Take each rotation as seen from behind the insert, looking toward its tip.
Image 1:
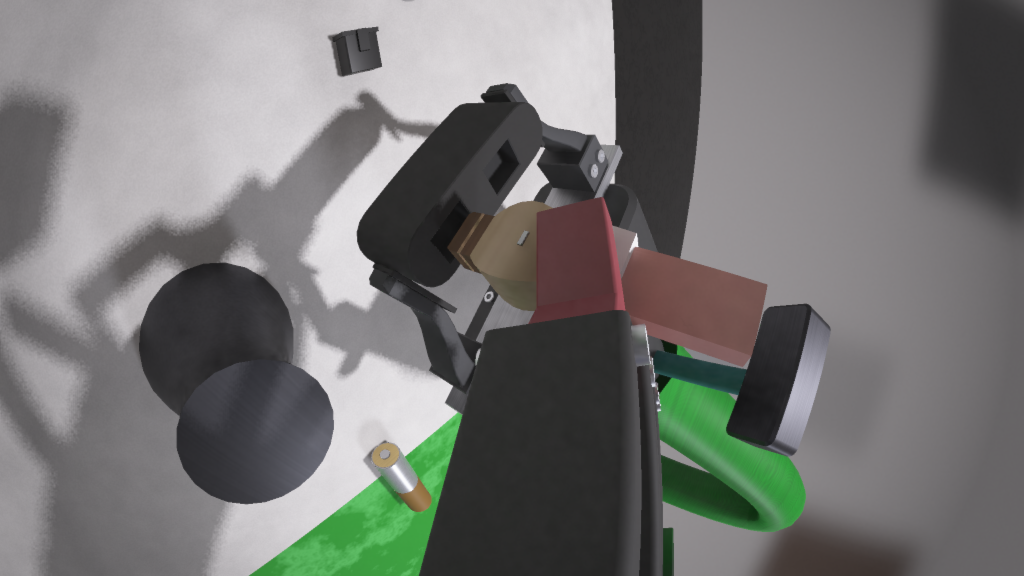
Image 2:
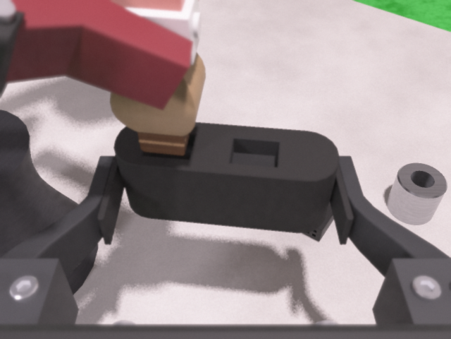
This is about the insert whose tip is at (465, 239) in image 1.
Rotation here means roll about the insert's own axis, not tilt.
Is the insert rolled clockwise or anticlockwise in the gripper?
Clockwise
